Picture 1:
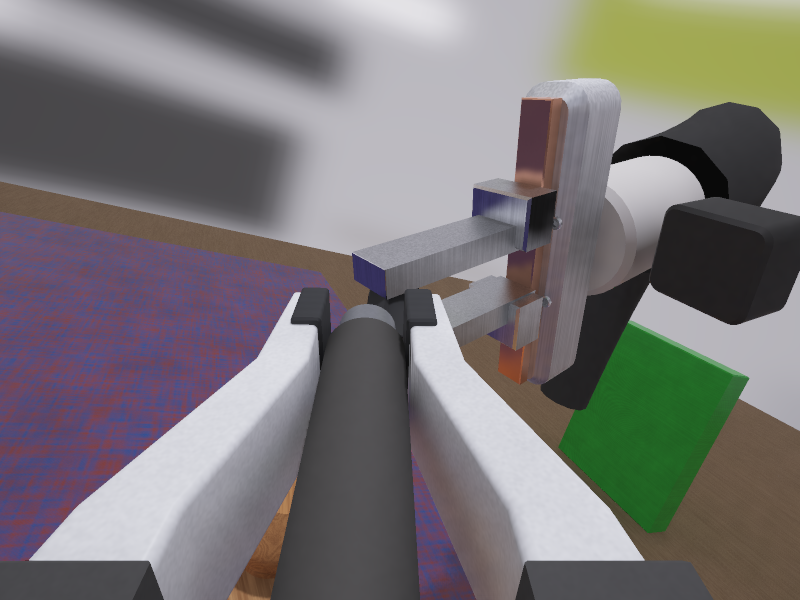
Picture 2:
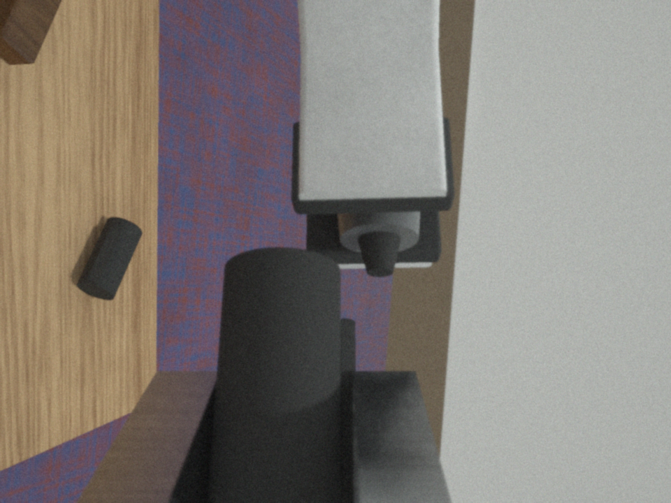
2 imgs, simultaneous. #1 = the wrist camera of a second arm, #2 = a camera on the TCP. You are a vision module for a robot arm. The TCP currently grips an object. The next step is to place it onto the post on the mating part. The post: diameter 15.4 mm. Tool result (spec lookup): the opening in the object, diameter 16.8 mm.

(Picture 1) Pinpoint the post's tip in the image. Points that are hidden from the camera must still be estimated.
[368, 316]
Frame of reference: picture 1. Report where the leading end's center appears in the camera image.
[392, 363]
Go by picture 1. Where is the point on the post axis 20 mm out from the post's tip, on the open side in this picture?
[370, 282]
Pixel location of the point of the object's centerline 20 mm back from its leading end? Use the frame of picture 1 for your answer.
[393, 326]
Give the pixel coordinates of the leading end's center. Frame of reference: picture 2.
[282, 269]
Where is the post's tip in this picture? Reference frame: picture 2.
[380, 272]
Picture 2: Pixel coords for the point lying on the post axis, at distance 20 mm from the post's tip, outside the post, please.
[383, 388]
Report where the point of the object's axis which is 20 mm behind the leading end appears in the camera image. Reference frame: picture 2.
[278, 390]
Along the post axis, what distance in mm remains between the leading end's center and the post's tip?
1.5 mm
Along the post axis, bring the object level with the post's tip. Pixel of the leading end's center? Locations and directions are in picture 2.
[283, 261]
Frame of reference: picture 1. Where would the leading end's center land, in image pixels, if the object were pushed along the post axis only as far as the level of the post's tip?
[392, 366]
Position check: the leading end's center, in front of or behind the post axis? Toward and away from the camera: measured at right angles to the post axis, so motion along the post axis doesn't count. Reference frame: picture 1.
behind
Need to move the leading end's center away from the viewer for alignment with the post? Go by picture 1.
no
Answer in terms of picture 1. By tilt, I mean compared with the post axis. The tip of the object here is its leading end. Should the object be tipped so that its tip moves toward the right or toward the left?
Its tip should move toward the right.
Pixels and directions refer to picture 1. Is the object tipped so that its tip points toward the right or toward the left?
Its tip points toward the left.
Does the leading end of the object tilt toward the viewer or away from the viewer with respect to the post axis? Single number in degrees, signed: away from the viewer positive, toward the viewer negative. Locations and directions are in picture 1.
0
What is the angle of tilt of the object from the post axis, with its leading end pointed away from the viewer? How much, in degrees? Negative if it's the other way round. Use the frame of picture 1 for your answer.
0
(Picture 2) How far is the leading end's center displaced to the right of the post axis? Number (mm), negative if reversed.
-16.4
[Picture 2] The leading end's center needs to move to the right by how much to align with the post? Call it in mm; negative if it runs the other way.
16.4
